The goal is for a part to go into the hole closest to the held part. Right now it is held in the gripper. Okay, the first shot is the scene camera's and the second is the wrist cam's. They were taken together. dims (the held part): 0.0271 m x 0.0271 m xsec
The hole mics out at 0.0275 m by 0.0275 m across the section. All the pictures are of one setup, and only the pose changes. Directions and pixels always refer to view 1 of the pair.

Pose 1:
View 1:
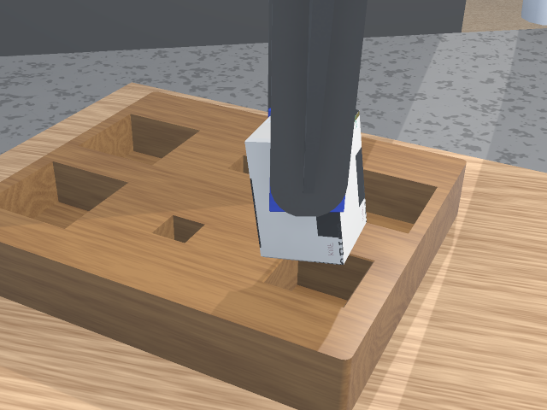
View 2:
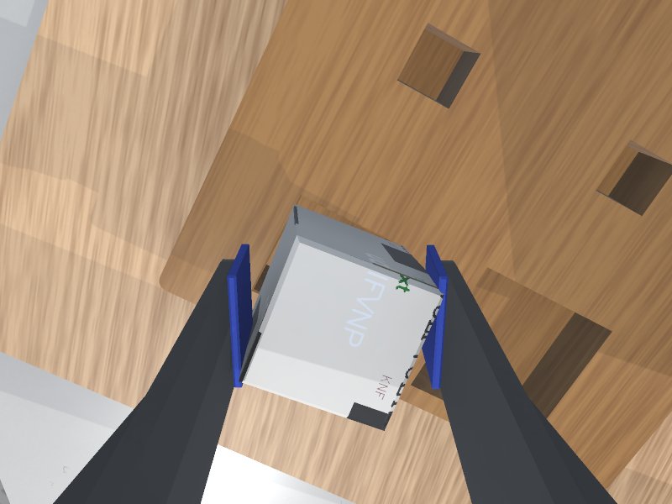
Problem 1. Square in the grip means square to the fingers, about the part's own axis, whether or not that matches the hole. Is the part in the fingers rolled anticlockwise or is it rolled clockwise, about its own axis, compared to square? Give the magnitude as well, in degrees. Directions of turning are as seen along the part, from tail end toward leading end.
Clockwise, 22°
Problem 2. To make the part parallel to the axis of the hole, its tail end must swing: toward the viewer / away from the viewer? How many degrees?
Toward, 4°
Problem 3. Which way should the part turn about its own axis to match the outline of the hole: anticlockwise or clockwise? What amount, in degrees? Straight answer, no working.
Clockwise, 5°
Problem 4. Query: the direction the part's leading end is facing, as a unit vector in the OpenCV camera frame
[0.12, 0.89, 0.44]
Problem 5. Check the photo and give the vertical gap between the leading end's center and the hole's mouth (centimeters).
1.2 cm

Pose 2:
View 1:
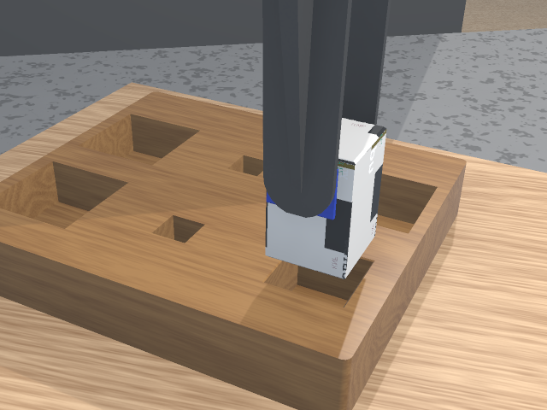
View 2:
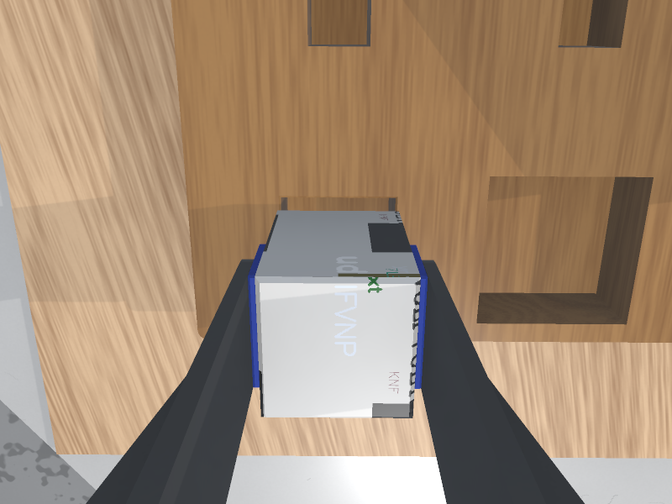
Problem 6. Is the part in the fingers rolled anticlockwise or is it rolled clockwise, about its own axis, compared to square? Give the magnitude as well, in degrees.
0°
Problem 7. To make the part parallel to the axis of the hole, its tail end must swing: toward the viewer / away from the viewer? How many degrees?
0°
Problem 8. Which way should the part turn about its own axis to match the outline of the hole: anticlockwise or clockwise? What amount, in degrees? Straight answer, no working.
0°
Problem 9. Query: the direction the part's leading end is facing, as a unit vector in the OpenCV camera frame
[-0.02, 0.86, 0.51]
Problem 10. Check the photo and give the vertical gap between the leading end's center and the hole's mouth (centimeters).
0.9 cm
